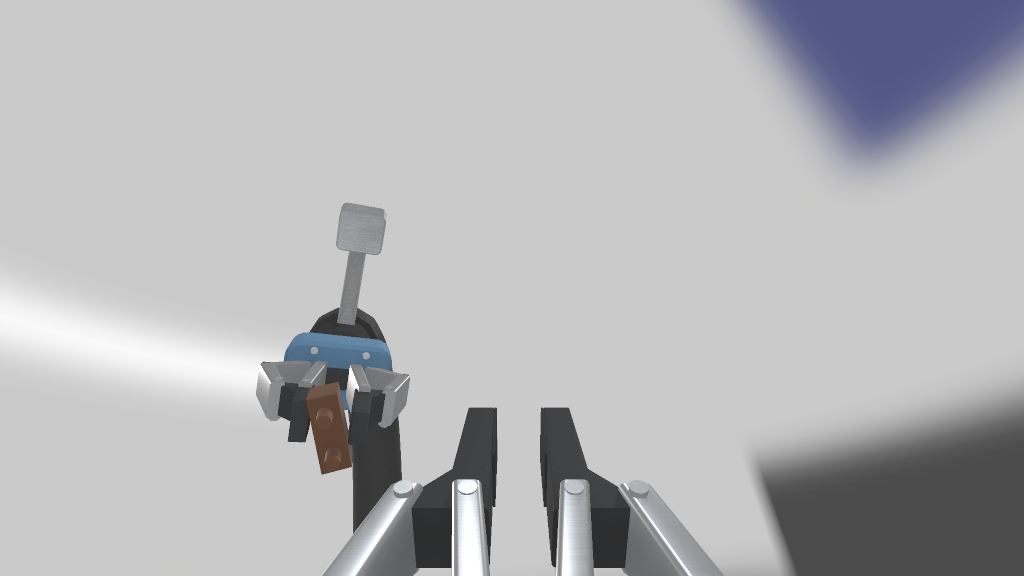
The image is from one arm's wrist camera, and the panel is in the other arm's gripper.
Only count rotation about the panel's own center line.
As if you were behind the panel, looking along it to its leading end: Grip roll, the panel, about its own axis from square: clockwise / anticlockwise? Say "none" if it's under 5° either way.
clockwise
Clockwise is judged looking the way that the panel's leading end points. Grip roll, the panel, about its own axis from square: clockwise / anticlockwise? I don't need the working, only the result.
clockwise
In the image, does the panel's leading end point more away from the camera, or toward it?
toward
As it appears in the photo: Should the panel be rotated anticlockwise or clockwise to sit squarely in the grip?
clockwise
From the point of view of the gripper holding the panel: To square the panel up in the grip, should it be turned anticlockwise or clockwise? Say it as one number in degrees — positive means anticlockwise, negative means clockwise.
18
